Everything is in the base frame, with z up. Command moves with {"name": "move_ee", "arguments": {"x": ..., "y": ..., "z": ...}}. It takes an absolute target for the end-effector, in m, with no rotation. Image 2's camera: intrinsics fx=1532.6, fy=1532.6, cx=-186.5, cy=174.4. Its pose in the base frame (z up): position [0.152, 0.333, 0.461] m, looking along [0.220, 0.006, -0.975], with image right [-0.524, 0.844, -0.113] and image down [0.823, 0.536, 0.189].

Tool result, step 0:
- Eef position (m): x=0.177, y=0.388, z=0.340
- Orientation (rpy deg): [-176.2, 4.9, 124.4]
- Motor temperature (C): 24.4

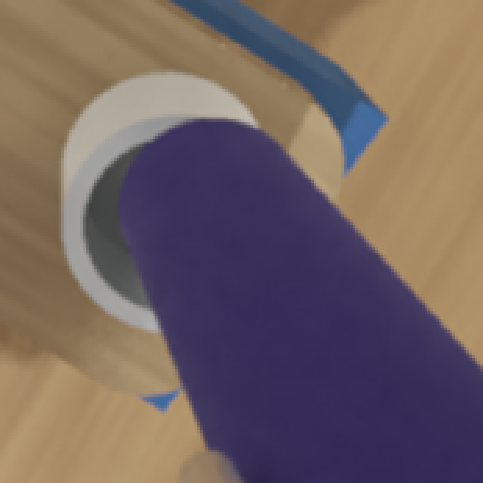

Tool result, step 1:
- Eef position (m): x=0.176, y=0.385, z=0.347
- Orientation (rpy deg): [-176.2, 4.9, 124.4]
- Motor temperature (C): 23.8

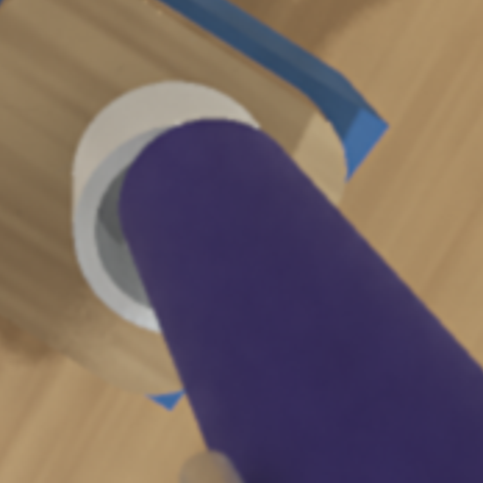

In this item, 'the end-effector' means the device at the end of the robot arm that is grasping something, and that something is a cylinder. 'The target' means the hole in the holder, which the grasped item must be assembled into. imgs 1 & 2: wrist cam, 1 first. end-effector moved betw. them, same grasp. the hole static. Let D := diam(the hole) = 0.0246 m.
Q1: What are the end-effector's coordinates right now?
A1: x=0.176, y=0.385, z=0.347

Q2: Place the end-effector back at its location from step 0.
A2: {"name": "move_ee", "arguments": {"x": 0.177, "y": 0.388, "z": 0.340}}

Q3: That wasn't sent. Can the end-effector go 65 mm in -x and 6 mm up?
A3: {"name": "move_ee", "arguments": {"x": 0.111, "y": 0.385, "z": 0.353}}
